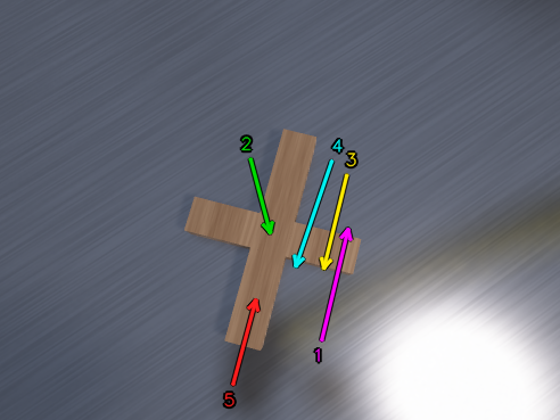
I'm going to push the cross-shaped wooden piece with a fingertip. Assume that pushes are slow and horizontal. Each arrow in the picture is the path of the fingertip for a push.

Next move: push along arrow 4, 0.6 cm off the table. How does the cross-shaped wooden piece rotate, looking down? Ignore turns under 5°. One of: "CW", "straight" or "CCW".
CW
